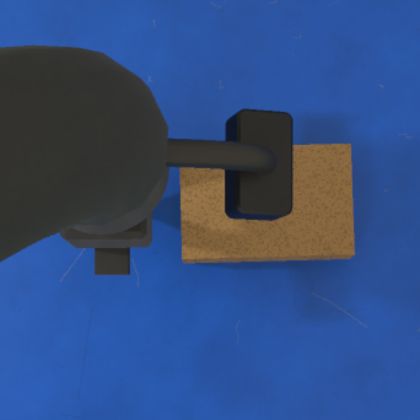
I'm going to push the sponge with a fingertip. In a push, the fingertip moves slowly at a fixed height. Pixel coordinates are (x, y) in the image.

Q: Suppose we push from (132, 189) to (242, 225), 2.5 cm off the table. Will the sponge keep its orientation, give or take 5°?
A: No.
